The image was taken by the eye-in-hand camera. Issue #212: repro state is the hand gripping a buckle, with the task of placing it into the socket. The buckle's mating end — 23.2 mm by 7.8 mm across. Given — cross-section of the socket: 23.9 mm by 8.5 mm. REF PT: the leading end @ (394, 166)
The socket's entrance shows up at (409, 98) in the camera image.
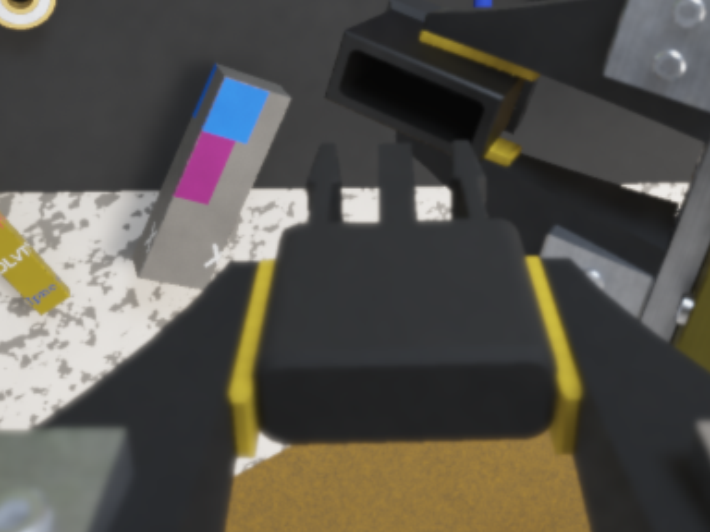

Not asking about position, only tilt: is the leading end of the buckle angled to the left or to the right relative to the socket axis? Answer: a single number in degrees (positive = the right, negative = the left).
-20.8

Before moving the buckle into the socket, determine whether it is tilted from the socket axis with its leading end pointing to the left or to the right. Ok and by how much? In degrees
Left, 20.8 degrees

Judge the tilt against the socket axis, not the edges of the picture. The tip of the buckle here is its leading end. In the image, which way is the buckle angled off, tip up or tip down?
Tip up

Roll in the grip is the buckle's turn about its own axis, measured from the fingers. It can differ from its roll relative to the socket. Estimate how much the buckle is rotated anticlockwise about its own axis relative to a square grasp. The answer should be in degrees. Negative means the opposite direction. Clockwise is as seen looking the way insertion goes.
1.0

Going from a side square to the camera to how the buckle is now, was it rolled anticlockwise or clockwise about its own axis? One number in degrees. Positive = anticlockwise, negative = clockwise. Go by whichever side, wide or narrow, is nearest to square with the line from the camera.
-1.4

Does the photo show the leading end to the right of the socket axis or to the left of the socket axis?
Right

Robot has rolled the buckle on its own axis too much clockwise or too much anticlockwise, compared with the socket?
anticlockwise

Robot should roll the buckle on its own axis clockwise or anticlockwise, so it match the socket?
clockwise

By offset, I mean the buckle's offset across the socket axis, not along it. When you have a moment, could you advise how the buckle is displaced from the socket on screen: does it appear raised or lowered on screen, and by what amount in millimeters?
Lowered, 5.3 mm
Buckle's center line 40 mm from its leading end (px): (403, 366)
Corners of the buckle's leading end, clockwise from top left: (319, 143), (469, 139), (468, 188), (322, 192)
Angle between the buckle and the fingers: 0.0 degrees
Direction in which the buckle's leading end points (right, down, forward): [-0.01, -0.36, 0.93]
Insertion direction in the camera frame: [0.35, -0.22, 0.91]
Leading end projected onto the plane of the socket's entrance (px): (429, 132)
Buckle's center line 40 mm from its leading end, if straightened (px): (253, 304)
